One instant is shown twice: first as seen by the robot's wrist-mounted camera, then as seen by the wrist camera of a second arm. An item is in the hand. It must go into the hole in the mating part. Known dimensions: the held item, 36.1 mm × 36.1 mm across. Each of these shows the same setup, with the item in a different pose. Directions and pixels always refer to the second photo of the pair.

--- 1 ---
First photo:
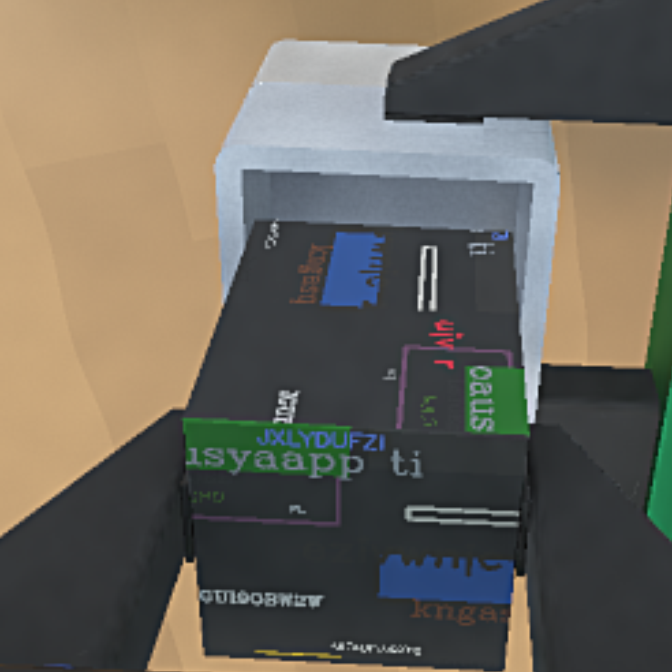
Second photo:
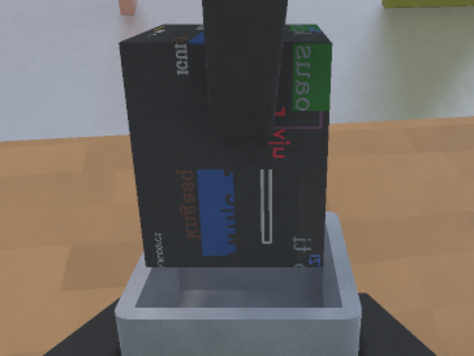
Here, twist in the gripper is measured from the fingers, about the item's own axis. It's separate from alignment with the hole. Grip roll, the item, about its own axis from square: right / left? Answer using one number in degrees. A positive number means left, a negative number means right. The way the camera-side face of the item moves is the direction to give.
+1
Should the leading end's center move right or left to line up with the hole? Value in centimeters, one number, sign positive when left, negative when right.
-0.08
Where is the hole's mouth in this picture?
(244, 255)
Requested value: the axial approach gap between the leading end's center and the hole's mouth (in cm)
0.75

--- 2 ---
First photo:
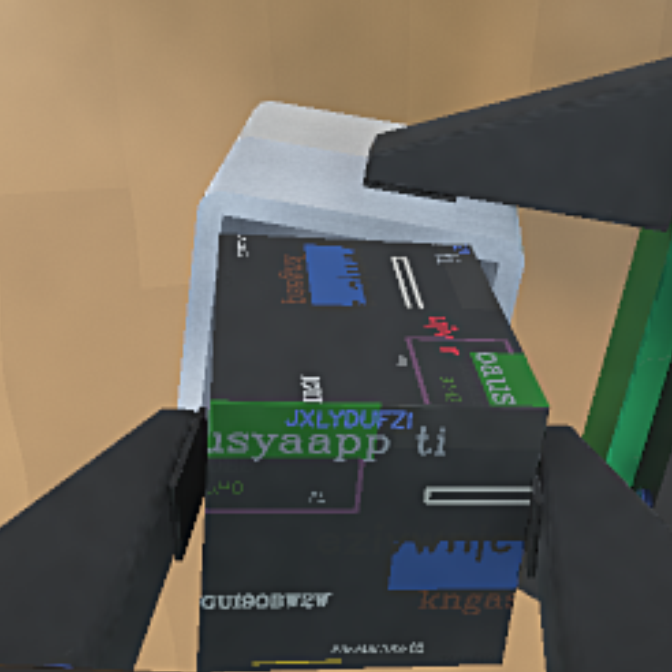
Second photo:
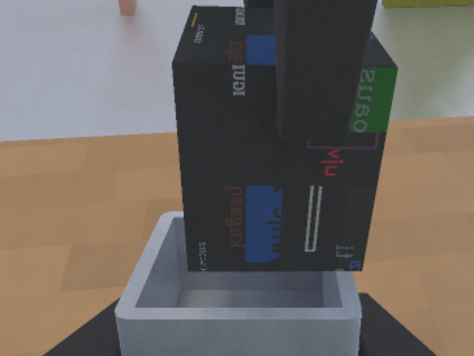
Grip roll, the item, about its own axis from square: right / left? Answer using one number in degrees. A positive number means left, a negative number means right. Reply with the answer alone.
+5
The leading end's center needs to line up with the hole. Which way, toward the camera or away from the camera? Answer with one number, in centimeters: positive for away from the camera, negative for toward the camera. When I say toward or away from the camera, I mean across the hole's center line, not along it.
-0.05
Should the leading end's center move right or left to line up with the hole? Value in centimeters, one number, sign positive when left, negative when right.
+0.67
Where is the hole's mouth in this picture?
(244, 255)
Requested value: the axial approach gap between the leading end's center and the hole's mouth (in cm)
0.89

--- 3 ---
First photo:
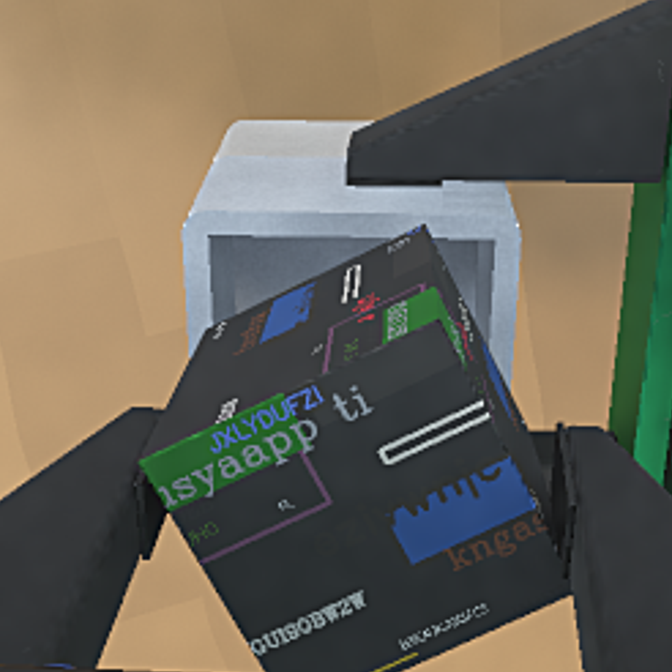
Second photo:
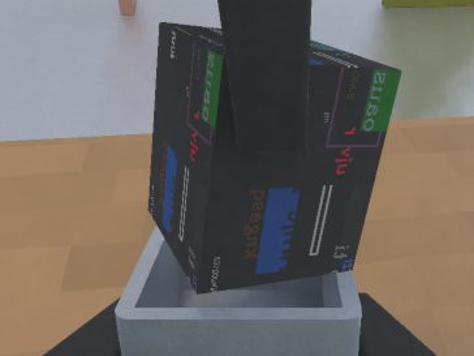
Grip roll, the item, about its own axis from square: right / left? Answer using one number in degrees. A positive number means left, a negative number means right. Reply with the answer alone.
-28
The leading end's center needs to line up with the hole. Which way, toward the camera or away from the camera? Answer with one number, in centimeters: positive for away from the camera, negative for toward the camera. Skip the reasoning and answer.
+0.29
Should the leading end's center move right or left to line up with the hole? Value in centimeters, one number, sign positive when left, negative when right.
+0.02
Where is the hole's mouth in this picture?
(244, 255)
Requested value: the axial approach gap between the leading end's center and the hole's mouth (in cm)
0.58

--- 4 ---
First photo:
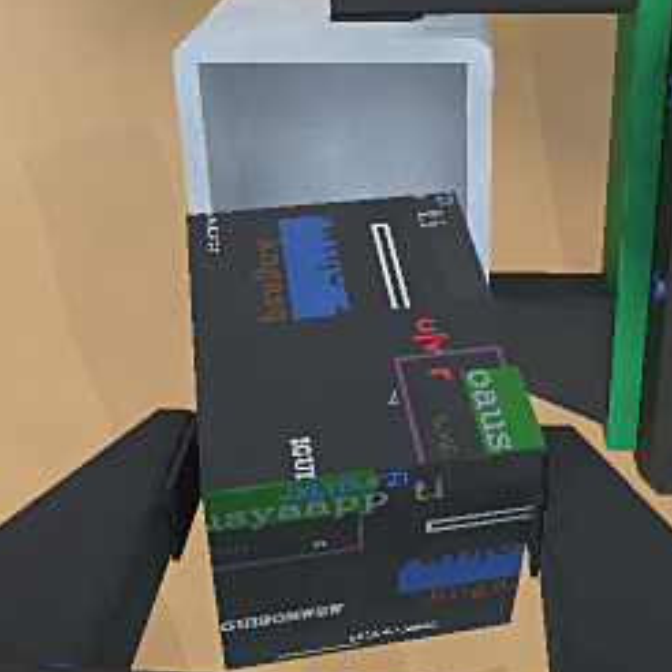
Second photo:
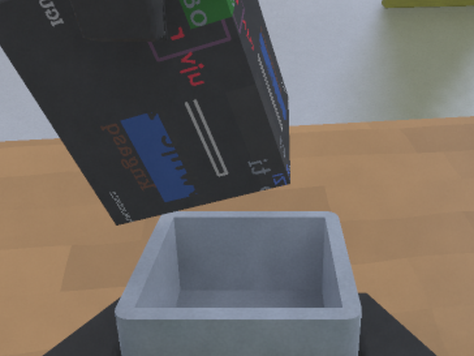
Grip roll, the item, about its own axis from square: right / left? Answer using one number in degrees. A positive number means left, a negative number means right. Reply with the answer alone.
+2
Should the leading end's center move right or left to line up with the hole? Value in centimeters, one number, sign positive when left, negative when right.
-0.67
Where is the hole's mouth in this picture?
(244, 255)
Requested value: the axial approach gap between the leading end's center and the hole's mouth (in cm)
2.55
